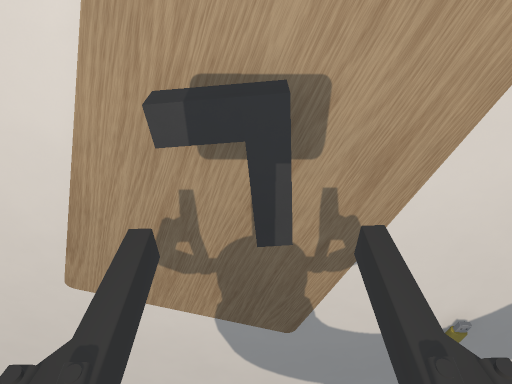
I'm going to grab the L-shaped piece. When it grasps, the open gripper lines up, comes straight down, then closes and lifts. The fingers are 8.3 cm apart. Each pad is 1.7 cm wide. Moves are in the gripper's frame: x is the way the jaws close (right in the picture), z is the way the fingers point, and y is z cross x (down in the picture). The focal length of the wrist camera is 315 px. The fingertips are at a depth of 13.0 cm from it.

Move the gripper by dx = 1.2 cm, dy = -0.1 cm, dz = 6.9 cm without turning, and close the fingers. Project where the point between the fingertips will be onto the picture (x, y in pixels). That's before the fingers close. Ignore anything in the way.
(276, 155)

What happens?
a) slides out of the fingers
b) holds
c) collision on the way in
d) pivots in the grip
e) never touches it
b
